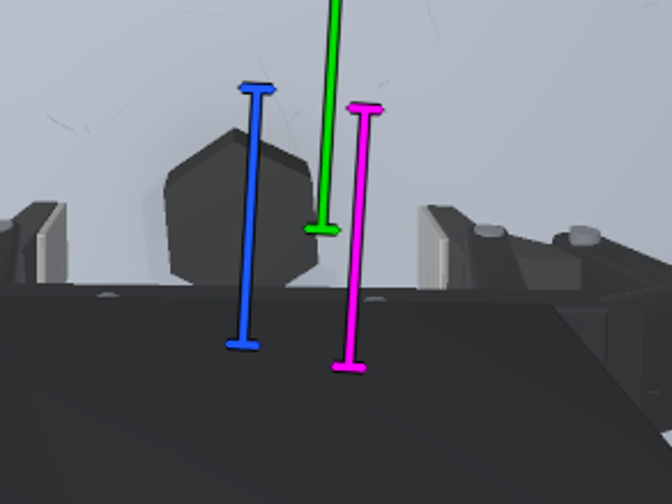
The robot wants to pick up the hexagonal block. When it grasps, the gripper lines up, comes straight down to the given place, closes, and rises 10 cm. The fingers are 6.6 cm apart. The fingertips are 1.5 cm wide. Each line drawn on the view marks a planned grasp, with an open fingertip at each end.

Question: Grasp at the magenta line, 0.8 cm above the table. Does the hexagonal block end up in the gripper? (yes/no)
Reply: no
